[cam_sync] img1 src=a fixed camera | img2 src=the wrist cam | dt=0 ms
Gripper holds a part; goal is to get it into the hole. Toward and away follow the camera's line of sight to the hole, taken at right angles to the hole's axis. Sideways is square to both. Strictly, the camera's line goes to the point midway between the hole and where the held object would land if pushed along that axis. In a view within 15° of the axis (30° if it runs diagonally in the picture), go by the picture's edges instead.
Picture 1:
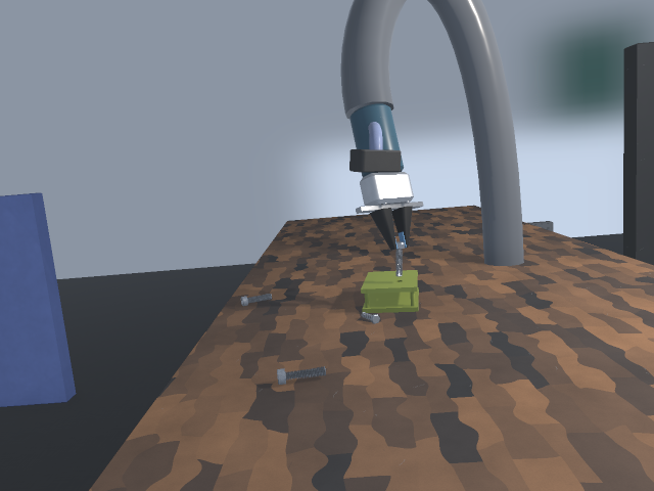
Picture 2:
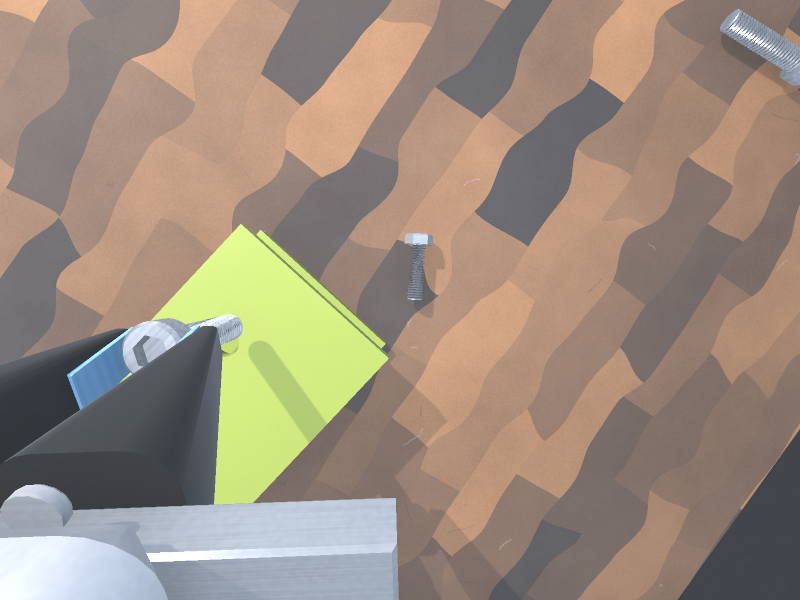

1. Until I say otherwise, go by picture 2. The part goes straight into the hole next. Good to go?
No. Swing the part's rear end 3° down in the image, pivoting on its tip. Shift the part 3.5 mm down in the image and 7.0 mm farther from the camera. Then push it straight in.
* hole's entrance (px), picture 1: (398,281)
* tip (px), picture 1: (399,275)
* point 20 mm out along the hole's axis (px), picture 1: (397,264)
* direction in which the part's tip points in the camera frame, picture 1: [0.02, 0.99, 0.16]
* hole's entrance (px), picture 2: (224,343)
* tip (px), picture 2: (230,327)
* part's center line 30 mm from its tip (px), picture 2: (176,344)
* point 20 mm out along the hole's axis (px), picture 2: (198,358)
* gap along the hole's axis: 8.2 mm
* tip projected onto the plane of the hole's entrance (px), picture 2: (239,323)
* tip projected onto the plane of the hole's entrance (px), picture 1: (399,282)

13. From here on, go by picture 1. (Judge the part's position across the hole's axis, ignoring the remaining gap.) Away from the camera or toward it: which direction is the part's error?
Toward the camera.

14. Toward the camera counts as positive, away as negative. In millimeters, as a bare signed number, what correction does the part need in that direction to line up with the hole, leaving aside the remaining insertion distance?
-7.8
